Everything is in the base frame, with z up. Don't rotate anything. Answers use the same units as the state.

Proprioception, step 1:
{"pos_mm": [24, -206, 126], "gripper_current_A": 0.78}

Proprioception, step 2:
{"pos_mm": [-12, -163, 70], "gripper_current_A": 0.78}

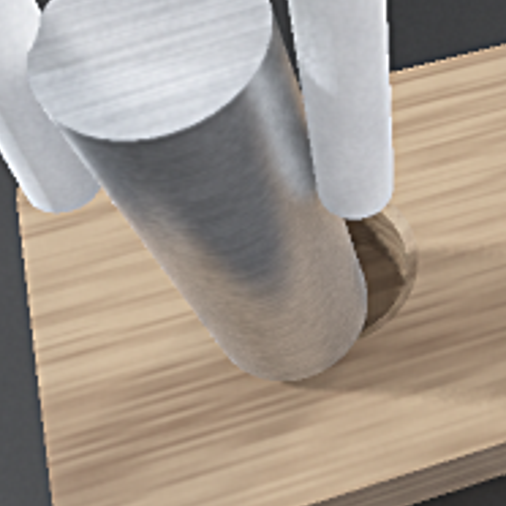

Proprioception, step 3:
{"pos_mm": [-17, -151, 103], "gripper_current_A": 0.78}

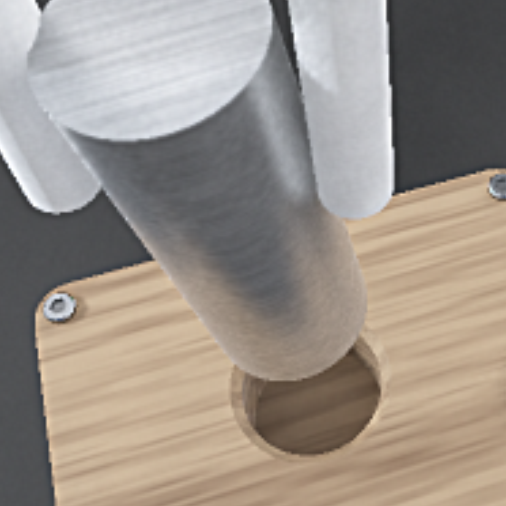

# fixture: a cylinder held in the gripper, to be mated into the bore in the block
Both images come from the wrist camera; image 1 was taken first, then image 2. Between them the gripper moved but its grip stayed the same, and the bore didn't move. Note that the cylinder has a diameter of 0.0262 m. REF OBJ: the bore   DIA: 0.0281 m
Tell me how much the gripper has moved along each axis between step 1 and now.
[-41, 55, -23]
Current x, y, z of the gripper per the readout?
[-17, -151, 103]
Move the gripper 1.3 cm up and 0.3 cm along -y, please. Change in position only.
[0, -3, 13]
